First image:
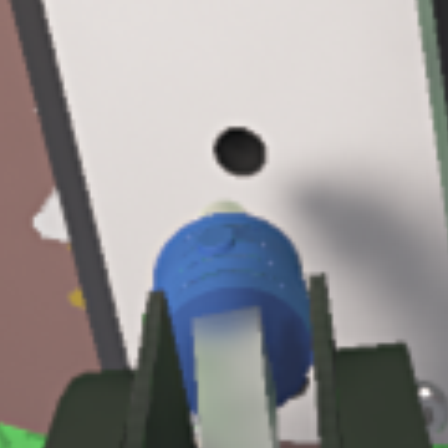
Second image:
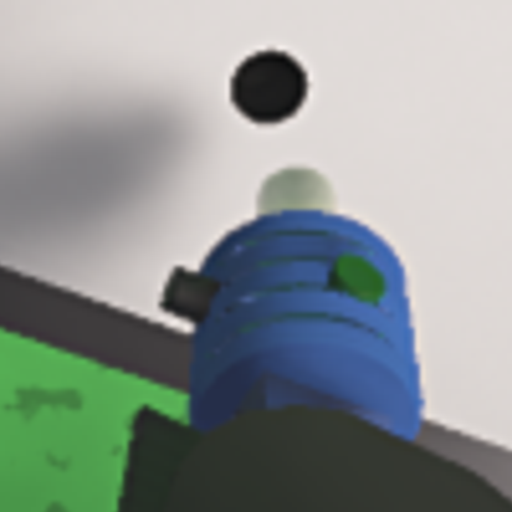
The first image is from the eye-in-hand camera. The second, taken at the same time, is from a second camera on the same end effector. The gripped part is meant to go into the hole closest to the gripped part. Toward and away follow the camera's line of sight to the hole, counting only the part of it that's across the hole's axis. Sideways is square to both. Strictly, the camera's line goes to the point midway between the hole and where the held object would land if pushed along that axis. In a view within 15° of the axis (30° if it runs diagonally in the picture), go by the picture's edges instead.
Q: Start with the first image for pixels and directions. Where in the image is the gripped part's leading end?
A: x=223, y=224

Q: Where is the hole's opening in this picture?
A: x=240, y=152

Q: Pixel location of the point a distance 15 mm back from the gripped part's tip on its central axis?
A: x=231, y=321

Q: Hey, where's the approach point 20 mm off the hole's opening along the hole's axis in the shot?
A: x=187, y=254

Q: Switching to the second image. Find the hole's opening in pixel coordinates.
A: x=269, y=87

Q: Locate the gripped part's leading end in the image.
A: x=296, y=197

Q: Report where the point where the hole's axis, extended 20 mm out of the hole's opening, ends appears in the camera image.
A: x=320, y=193

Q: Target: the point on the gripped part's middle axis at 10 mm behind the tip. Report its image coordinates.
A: x=301, y=303

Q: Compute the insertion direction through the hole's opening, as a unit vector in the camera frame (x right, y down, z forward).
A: [-0.15, -0.24, 0.96]

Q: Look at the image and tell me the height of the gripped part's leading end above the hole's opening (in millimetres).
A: 15.6

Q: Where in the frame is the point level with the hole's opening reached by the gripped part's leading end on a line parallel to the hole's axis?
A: x=260, y=115

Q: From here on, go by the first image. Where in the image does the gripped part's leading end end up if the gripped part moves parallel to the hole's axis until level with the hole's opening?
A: x=259, y=148

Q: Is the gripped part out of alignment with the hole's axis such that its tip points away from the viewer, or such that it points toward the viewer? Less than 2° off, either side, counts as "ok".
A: away

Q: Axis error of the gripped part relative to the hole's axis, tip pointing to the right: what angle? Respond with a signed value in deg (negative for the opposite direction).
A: -14

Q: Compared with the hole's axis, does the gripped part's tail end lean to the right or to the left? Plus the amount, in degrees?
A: 14° right

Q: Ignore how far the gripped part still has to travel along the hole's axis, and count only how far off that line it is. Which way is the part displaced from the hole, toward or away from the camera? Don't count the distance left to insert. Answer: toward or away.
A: toward

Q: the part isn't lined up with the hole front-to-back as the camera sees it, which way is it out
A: forward, toward the camera
